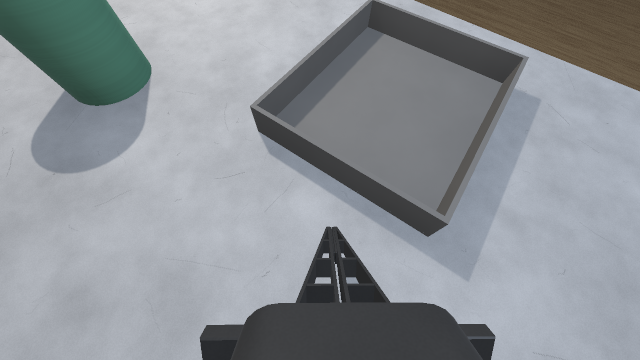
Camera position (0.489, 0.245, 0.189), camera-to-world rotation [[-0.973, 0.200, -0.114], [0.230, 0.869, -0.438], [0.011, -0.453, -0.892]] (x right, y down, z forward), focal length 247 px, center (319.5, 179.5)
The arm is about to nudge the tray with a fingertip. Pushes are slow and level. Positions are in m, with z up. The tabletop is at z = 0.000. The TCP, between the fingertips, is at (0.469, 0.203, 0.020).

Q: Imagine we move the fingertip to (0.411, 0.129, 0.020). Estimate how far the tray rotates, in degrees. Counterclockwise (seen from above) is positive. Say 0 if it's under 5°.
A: 0

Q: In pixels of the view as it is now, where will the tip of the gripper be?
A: (376, 133)

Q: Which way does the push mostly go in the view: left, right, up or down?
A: up

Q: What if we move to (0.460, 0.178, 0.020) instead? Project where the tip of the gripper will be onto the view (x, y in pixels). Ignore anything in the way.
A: (336, 197)

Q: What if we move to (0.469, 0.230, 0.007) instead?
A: (340, 274)
